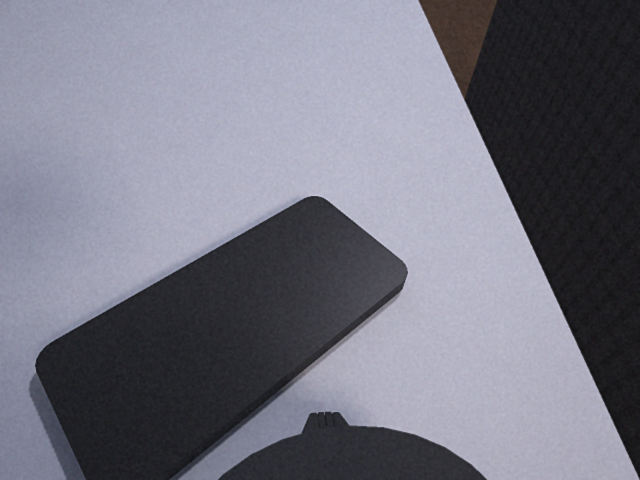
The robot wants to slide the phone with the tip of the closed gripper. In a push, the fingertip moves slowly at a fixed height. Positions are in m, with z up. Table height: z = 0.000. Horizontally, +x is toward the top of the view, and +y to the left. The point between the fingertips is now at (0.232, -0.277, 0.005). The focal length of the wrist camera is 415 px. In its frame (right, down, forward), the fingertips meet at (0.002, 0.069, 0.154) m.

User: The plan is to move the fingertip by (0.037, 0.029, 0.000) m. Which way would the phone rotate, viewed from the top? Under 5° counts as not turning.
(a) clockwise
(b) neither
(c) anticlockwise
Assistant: b

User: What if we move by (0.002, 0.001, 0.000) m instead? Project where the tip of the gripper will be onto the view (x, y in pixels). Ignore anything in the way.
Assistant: (321, 422)

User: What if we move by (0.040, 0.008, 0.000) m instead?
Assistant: (304, 329)
